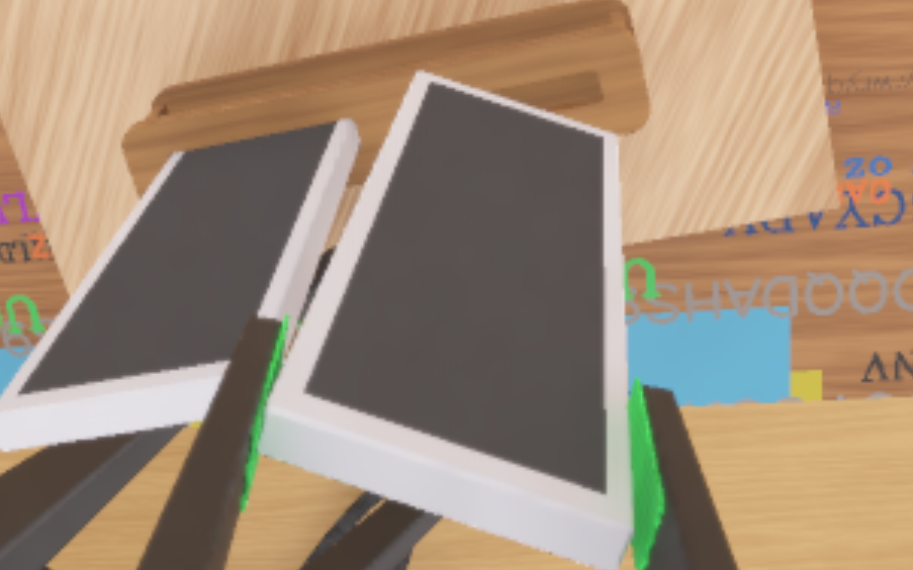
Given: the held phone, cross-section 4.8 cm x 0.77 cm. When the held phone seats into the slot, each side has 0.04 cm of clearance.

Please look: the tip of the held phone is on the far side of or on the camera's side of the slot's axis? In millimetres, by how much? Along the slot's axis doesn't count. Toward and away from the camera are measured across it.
3.1 mm to the camera's side
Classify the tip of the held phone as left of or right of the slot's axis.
Right
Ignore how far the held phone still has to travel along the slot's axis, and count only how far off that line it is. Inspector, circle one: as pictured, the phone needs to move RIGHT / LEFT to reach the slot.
Left
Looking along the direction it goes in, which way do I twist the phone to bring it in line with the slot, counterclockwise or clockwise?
Twist it 30° counterclockwise.
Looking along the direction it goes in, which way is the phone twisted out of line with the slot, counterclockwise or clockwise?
It's twisted 30° clockwise out of line.
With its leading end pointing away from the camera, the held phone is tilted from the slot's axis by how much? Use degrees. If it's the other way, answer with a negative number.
1
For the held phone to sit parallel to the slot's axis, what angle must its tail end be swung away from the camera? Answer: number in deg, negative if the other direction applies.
1
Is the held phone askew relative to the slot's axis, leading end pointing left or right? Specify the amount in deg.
3° right
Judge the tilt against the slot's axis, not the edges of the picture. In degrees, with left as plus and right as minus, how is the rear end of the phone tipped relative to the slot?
+3°
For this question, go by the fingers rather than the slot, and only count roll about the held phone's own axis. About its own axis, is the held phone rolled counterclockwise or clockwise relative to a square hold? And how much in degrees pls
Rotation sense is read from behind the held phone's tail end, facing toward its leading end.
6° clockwise
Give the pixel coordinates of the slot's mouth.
(499, 105)
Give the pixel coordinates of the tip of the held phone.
(512, 116)
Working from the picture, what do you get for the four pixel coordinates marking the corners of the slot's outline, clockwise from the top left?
(397, 109), (597, 69), (604, 102), (405, 140)
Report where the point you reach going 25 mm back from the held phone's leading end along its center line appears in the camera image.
(504, 157)
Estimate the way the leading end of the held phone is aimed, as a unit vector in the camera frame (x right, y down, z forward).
[0.14, -0.33, 0.93]
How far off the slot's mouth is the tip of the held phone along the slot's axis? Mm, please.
14.2 mm
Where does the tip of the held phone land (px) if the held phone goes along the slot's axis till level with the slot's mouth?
(513, 94)
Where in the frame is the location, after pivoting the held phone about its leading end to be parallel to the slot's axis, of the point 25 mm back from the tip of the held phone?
(510, 160)
